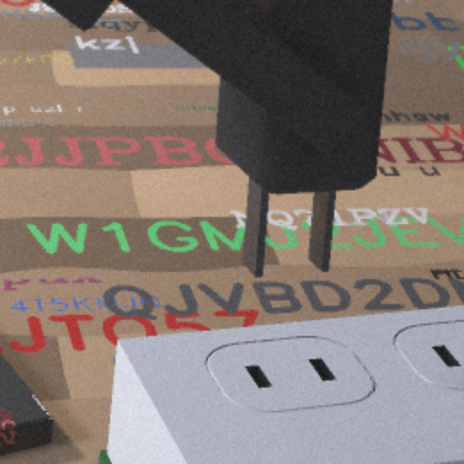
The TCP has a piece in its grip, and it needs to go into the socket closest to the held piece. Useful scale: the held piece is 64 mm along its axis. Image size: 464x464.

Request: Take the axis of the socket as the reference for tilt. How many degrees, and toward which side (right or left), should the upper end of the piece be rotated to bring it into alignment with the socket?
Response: 3° to the right
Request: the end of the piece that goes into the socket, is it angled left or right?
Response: right
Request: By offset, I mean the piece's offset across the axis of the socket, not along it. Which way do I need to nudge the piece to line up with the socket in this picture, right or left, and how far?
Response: Right, 3.4 mm
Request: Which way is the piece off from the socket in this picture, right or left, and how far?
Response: Left, 3.4 mm
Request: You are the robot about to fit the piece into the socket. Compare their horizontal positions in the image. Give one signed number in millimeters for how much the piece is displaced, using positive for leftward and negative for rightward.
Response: +3.4 mm
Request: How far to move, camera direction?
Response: 3.3 mm away from the camera.
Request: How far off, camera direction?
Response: 3.3 mm too close to the camera.
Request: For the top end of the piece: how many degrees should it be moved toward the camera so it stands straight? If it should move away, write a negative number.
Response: +7°
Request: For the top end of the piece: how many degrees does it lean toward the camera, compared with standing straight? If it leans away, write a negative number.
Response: -7°
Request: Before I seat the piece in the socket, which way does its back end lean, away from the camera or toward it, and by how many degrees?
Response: Away from the camera, by 7 degrees.
